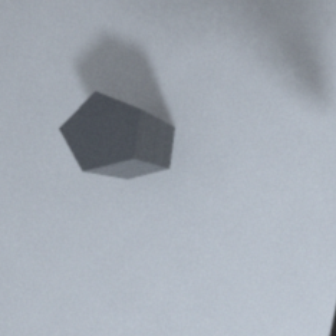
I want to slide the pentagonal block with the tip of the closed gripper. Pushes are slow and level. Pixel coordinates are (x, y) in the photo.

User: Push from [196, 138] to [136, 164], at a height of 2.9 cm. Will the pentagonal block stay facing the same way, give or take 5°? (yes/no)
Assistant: no
